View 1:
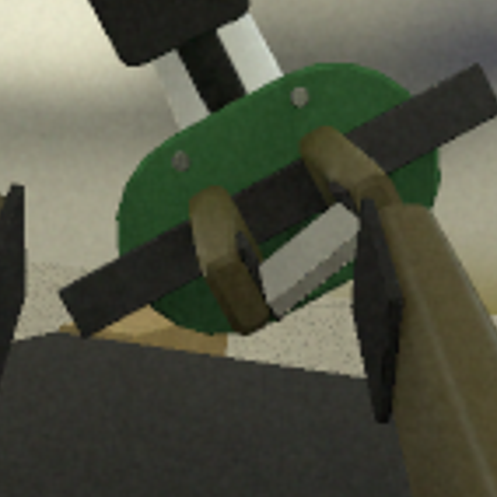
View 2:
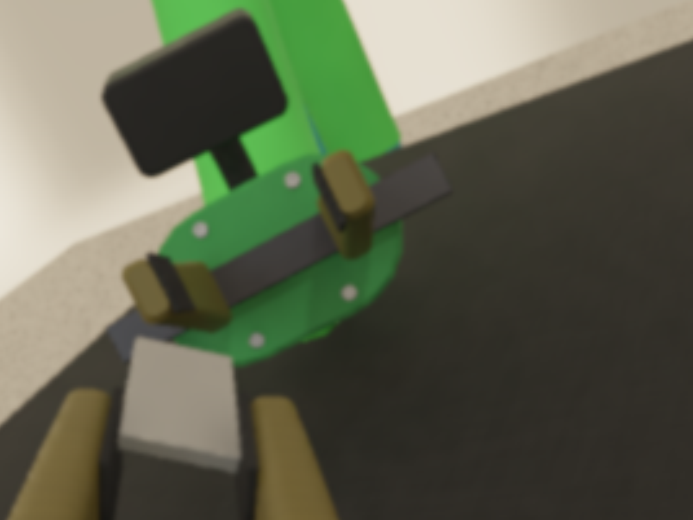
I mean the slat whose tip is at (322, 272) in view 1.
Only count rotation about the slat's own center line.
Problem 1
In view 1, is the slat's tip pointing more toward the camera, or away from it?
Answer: Toward
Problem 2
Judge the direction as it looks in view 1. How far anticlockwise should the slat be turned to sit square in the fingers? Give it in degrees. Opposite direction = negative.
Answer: -10.6
